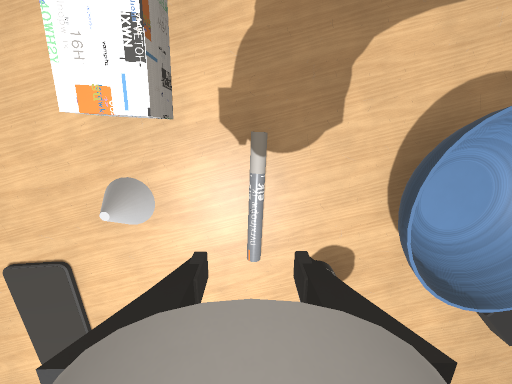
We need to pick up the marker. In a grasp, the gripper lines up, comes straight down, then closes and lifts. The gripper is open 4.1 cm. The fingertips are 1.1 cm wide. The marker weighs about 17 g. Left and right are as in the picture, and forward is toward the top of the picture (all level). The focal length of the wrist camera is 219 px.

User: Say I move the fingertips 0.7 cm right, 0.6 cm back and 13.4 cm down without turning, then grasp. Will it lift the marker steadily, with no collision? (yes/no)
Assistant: yes
